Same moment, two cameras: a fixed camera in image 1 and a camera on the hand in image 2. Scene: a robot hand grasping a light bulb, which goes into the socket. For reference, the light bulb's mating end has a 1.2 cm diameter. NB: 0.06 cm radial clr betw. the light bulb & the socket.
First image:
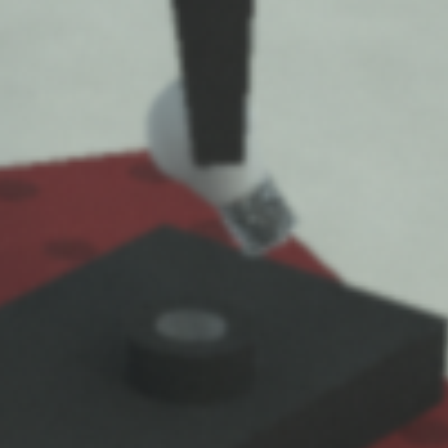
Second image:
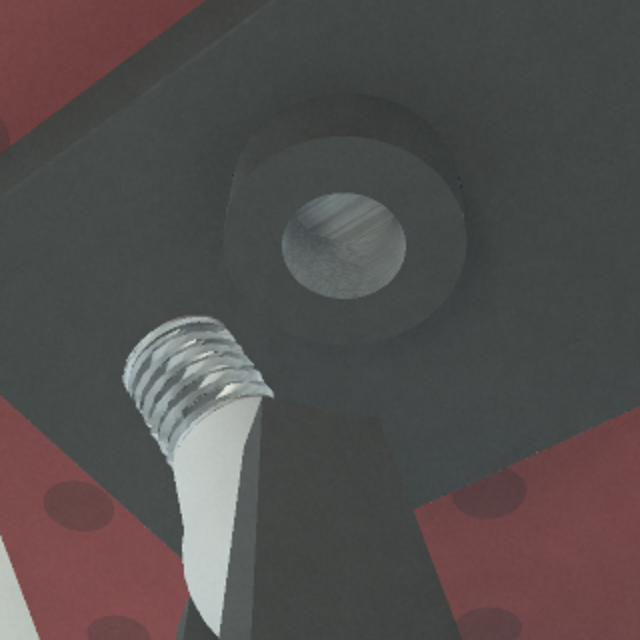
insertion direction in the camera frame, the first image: [-0.04, 0.88, 0.48]
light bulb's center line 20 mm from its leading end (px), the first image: [215, 151]

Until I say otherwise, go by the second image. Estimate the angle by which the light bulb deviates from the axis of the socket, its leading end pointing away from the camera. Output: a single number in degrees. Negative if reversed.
-8.9

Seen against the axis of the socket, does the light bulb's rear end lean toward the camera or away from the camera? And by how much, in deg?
away, 8.9 degrees

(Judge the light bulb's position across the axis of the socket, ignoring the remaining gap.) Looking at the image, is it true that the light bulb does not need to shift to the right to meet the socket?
No
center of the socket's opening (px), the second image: [343, 247]
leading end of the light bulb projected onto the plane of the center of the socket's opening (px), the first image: [268, 309]
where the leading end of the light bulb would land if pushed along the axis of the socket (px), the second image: [193, 274]
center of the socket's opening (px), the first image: [191, 325]
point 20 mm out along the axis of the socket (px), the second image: [339, 362]
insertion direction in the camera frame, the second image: [0.07, -0.62, 0.78]
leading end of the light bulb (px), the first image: [272, 237]
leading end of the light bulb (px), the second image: [175, 356]
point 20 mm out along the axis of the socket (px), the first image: [196, 226]

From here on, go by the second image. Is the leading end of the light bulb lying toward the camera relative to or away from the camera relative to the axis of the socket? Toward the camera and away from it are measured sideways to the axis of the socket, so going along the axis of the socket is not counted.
away

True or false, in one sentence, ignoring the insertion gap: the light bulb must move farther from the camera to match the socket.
False, it must not move farther from the camera.
